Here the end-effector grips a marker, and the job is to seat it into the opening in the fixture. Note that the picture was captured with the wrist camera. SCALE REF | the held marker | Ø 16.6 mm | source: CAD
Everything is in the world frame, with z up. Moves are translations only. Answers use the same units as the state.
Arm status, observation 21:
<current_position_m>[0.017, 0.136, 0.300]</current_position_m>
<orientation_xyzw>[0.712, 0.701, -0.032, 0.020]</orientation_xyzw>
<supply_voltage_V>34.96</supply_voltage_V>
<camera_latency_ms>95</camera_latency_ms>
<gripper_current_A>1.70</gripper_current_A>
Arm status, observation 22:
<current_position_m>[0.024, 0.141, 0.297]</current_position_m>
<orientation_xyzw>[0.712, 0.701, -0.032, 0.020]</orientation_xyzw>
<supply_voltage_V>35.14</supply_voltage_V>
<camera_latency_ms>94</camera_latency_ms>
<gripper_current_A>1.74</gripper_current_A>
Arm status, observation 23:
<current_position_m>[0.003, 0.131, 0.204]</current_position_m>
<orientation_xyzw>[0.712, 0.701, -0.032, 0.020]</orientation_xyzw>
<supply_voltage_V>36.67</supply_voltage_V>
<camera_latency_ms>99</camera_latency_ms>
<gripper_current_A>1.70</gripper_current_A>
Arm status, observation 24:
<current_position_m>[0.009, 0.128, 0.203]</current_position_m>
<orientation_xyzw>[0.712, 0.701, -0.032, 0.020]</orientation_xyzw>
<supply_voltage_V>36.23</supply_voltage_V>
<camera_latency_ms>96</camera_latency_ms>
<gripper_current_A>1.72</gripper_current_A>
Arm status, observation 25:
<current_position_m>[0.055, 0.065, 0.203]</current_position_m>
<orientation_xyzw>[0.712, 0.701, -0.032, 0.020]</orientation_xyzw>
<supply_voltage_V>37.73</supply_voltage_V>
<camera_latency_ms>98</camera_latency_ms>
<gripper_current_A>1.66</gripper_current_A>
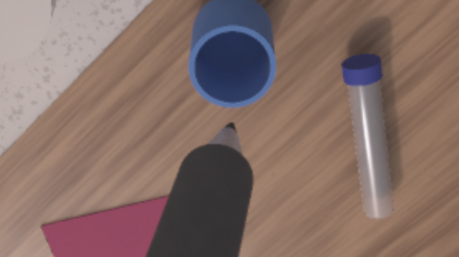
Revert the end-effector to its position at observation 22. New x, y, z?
[0.024, 0.141, 0.297]
